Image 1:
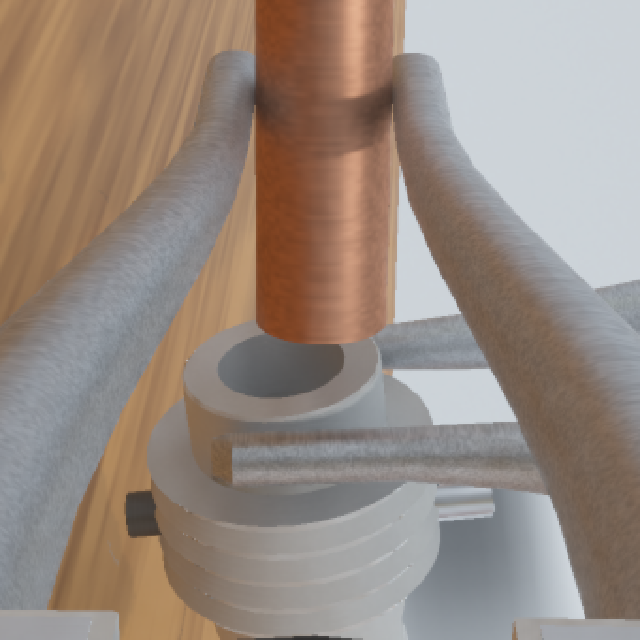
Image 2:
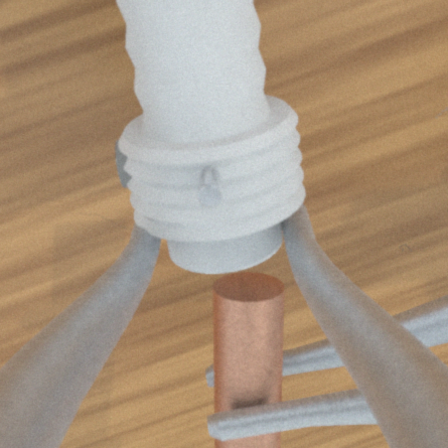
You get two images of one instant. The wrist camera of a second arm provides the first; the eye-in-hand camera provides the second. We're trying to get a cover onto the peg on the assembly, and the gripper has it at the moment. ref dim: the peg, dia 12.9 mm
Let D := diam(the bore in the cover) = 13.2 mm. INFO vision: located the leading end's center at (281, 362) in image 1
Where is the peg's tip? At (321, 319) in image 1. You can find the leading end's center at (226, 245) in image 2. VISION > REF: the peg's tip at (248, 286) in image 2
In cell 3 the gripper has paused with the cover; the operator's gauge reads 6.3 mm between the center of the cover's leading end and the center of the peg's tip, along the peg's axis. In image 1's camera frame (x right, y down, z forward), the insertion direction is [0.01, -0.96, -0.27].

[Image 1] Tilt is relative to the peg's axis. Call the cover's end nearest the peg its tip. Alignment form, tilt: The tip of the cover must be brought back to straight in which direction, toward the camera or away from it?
The tip must be brought back 7.8° away from the camera.
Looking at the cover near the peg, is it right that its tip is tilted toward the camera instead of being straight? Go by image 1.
Yes
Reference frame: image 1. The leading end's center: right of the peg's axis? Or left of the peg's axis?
left
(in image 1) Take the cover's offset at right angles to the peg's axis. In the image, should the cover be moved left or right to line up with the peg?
Right
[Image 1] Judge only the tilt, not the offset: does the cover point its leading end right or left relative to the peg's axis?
left
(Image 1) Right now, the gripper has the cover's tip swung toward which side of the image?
Left
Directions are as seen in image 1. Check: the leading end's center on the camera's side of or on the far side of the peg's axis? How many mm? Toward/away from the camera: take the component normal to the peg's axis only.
far side, 3.9 mm
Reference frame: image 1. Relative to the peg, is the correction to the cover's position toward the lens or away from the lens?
Toward the lens
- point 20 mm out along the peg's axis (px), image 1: (319, 501)
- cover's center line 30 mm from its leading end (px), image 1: (307, 595)
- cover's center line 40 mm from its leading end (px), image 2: (190, 20)
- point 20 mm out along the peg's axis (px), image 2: (249, 178)
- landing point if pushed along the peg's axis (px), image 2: (226, 277)
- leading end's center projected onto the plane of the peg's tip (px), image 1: (281, 305)
